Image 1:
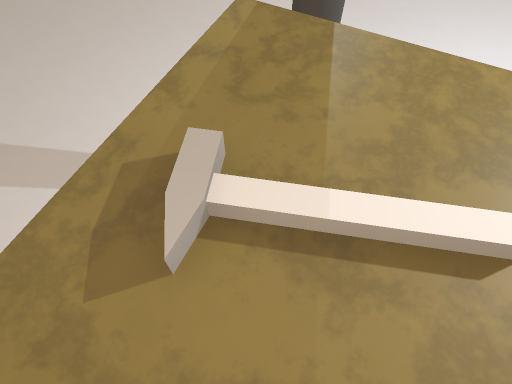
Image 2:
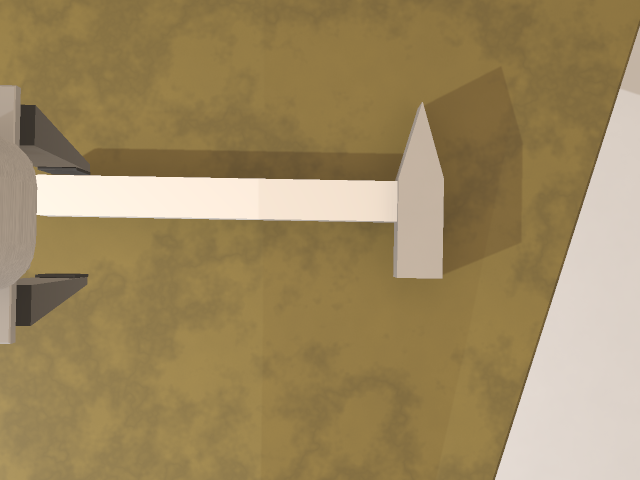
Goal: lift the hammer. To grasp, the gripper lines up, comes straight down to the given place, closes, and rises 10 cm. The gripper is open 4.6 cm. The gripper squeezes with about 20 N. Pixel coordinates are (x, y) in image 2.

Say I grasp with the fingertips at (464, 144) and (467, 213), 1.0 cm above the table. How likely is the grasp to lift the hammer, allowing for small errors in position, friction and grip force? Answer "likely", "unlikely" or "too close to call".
unlikely
